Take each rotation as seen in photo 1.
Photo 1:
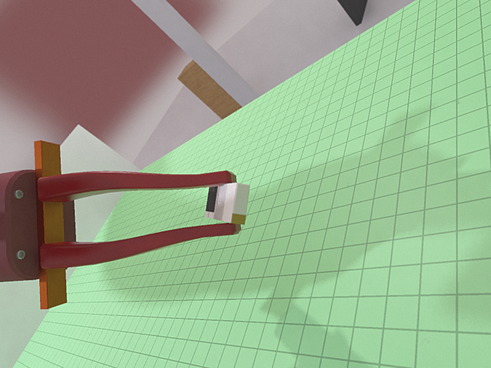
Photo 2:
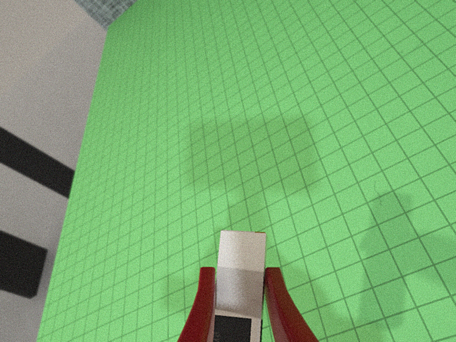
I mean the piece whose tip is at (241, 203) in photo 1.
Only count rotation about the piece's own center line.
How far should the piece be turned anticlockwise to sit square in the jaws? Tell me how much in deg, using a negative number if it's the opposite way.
12
